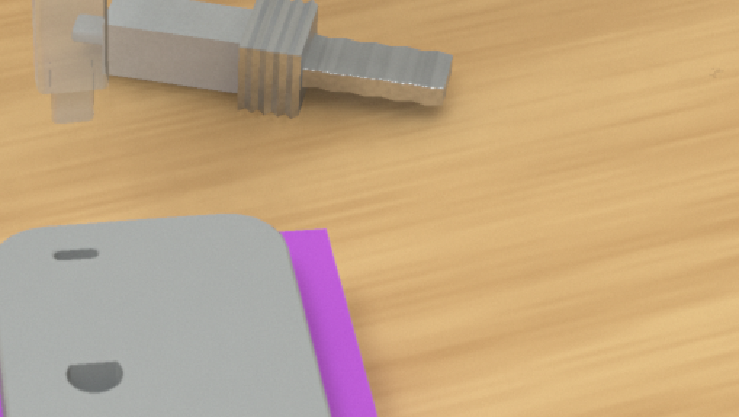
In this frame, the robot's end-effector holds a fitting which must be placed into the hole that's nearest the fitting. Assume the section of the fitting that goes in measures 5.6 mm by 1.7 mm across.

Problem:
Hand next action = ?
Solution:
Roll the fitting 3° clockwise, as seen from its tail end. Then slide it straight in.
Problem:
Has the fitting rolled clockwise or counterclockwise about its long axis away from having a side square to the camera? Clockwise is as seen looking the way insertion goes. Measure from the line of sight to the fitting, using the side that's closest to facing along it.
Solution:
Counterclockwise
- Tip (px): (72, 118)
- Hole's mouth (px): (76, 253)
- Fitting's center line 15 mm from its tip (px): (70, 23)
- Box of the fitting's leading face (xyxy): [51, 113, 94, 124]
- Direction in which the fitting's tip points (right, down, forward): [-0.03, 0.75, 0.67]
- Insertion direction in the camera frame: [-0.03, 0.75, 0.67]
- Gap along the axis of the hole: 23 mm
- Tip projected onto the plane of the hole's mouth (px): (76, 252)
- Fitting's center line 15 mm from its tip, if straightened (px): (70, 23)
